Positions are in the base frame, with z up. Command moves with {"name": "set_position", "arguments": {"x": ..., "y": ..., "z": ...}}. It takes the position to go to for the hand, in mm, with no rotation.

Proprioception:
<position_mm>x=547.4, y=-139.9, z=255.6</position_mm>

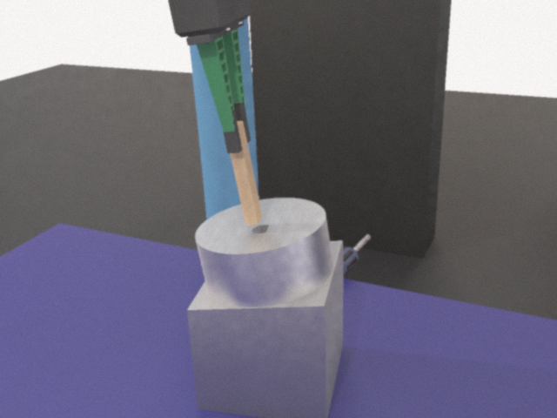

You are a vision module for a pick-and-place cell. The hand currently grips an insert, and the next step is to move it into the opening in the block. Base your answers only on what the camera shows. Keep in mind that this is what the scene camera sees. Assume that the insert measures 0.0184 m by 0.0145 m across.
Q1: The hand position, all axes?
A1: x=547.4, y=-139.9, z=255.6
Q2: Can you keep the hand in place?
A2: {"name": "set_position", "arguments": {"x": 547.4, "y": -139.9, "z": 255.6}}
